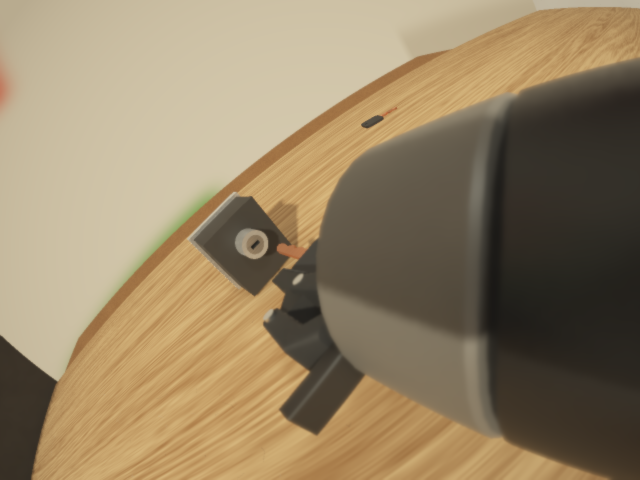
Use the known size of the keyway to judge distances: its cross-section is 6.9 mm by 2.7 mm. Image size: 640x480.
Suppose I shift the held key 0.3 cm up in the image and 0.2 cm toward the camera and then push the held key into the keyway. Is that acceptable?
No. That move goes the wrong way. Shift the held key 0.3 cm down in the image and 0.2 cm toward the camera. Then push it straight in.
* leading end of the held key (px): [279, 246]
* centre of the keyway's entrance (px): [255, 244]
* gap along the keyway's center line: 2.7 cm
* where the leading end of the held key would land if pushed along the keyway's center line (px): [259, 240]
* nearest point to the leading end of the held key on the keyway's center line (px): [275, 251]
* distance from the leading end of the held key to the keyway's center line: 0.4 cm
